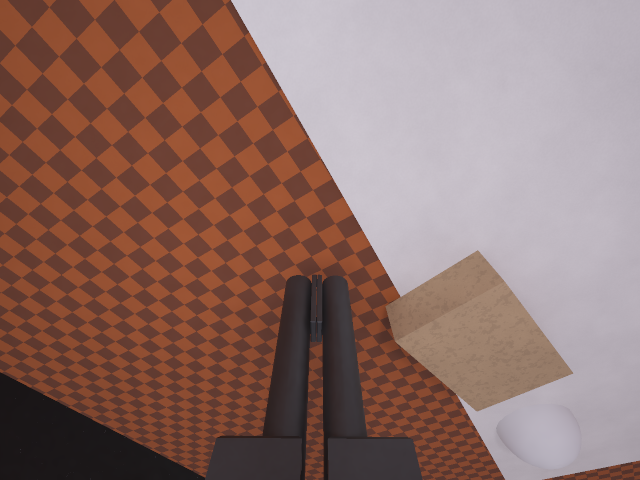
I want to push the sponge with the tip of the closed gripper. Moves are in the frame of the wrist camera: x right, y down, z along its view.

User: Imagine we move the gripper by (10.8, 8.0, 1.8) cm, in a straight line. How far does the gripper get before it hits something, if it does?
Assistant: All the way
